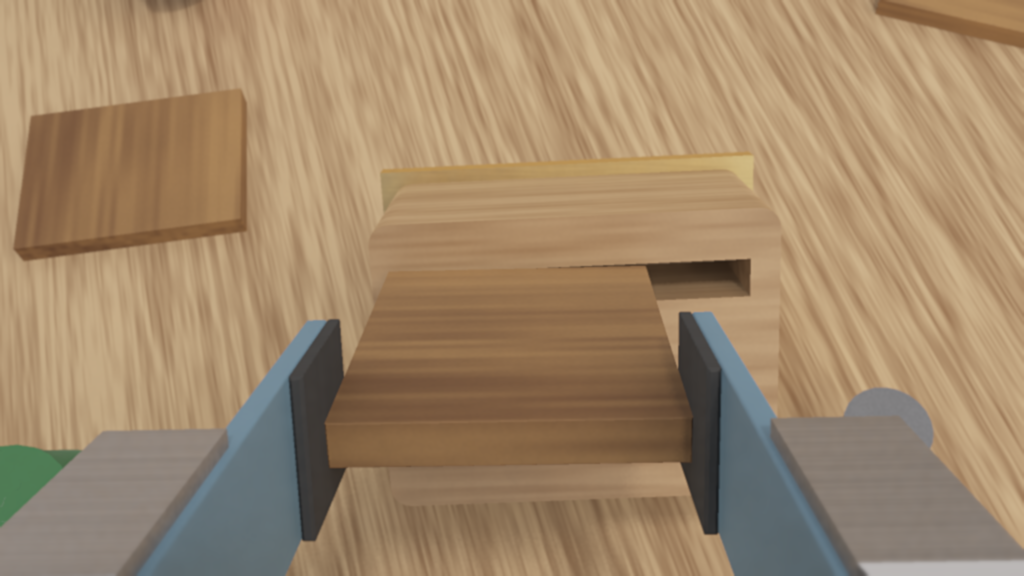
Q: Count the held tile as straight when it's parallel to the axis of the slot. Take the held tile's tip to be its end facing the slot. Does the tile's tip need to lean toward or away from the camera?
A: It needs to lean away from the camera.
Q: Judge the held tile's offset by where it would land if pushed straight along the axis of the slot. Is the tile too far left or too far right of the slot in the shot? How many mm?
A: Left, 20.4 mm
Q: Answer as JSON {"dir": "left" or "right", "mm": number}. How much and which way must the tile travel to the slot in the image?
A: {"dir": "right", "mm": 20.4}
